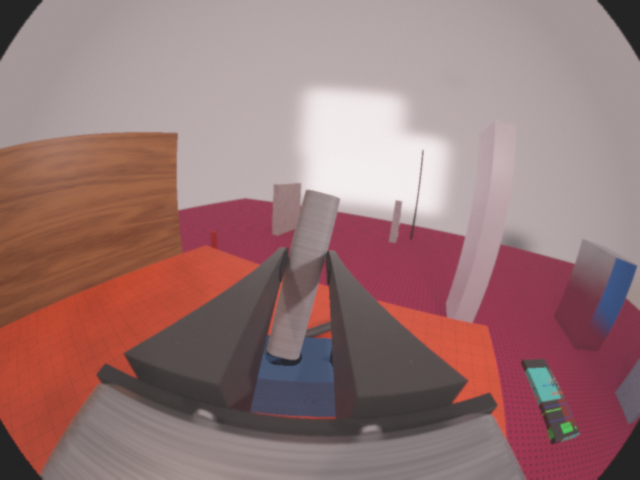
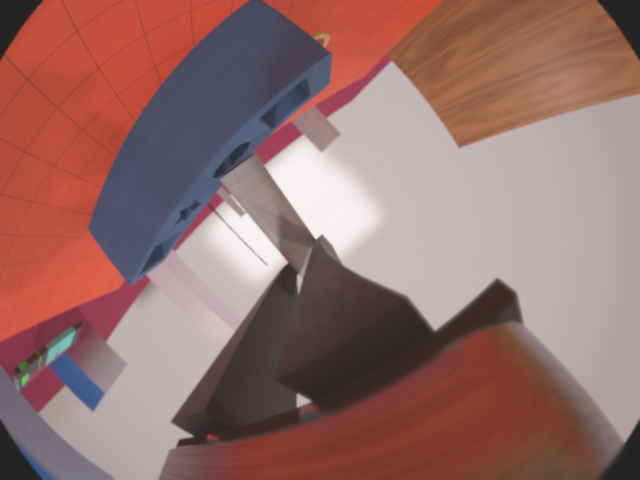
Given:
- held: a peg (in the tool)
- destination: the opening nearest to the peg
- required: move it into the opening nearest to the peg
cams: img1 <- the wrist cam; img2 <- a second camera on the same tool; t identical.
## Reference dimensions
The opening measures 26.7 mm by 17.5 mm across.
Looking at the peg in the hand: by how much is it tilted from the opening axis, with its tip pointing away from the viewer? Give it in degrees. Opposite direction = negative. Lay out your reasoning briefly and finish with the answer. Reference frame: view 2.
If it were straight, the peg would be seen about 76° from end-on
It's seen about 95° from end-on
Its rear end leans 95 - 76 = 19° away from the viewer, so its tip points toward the viewer
=> -19
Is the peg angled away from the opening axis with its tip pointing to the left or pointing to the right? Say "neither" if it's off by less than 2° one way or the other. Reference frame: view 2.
Right
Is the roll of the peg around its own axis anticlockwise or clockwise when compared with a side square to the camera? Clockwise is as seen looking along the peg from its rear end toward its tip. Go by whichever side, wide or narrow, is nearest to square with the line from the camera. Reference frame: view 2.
Anticlockwise
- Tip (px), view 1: [283, 352]
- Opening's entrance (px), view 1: [283, 356]
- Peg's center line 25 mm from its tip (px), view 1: [290, 322]
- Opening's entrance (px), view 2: [231, 160]
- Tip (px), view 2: [237, 165]
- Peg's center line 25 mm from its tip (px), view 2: [263, 201]
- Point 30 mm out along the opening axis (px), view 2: [269, 200]
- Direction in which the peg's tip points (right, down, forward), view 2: [-0.48, -0.70, -0.53]
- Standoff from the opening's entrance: 4.4 mm
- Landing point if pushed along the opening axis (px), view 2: [231, 159]
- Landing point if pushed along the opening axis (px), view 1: [283, 356]
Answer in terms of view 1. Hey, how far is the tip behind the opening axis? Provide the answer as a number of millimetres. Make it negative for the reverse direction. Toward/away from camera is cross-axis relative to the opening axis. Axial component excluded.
0.1
